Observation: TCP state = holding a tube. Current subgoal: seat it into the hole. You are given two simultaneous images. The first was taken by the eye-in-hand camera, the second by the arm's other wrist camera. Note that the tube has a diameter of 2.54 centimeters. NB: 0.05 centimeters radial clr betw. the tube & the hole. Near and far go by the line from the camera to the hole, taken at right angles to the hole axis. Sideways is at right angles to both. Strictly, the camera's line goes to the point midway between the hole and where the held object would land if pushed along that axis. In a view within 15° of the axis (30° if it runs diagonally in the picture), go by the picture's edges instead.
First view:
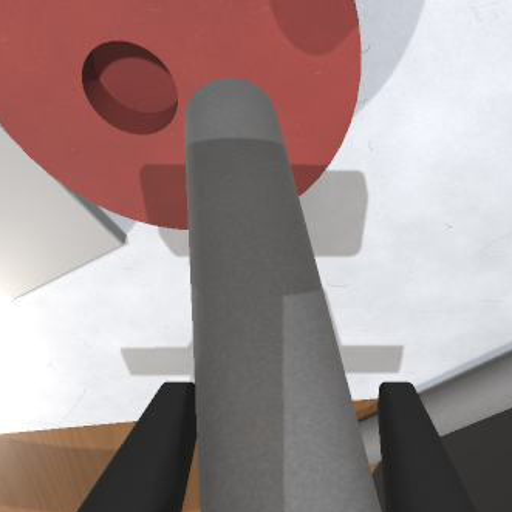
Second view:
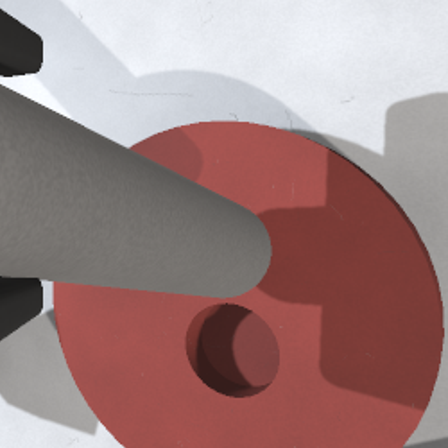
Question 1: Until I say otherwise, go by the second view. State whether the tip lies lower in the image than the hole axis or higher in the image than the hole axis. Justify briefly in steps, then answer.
Tip at [220, 249], hole at [230, 350]
Gap along the axis ≈ 17.3 mm
Pushed straight in, it lands at [239, 245]
Its miss has a component of 94.3 px toward the top of the picture
Scale that way ≈ 3.69 px/mm
Offset = 94.3 / 3.69 = 25.6 mm
So: higher
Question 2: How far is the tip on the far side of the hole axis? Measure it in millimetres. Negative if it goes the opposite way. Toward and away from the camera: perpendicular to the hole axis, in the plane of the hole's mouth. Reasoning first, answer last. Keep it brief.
The second view: tip at [220, 249], hole at [230, 350]
The first view: tip at [232, 126], hole at [130, 90]
Let g be the gap along the axis, d the offset away from the second view's camera, and s the offset downward in the second view
s ≈ -25.5 mm
In the second view it looks -12.6 mm out along the axis: 0.35 g + 0.92 d + 0.17 s = -12.6
In the first view it looks -5.3 mm out along the axis: 0.48 g - 0.41 d + 0.78 s = -5.3
Solving: g = 17.1 mm, d = -15.5 mm
So: -15.5
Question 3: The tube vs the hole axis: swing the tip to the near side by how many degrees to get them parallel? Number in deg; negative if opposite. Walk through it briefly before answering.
Tip at [220, 249]
50 mm back along its center line: [141, 226]
If it were straight, that would be at [139, 262]
The difference has a component of 15.7 px to the near side
At about 4.63 px/mm, that's 15.7 / 4.63 = 3.4 mm
Its rear end leans asin(3.4 / 50) = 4° that way, so its tip points to the far side
So: 4
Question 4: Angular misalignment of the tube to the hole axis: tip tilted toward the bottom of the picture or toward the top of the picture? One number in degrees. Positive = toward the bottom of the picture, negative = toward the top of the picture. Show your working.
Tip at [220, 249]
50 mm back along its center line: [141, 226]
If it were straight, that would be at [139, 262]
The difference has a component of 32.6 px toward the top of the picture
At about 5.04 px/mm, that's 32.6 / 5.04 = 6.5 mm
Its rear end leans asin(6.5 / 50) = 7° that way, so its tip points toward the bottom of the picture
So: 7
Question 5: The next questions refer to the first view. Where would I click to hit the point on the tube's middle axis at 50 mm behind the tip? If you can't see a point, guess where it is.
[249, 241]
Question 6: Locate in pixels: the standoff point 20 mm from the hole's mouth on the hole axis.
[116, 125]
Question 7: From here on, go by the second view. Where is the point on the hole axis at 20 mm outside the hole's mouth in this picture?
[206, 364]
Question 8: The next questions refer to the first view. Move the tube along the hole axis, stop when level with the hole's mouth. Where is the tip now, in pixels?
[236, 96]
